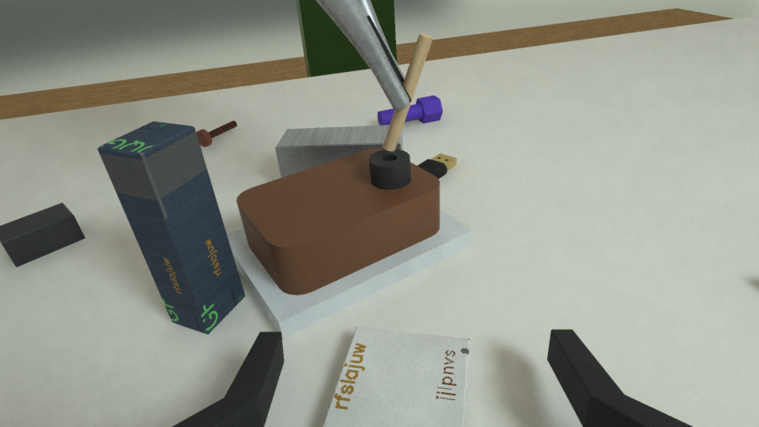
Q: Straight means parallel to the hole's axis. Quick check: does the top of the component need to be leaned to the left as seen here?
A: Yes.
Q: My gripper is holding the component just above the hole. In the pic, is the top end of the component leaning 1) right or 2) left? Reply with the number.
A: 1
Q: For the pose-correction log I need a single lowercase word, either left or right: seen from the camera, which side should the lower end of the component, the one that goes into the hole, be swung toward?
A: right
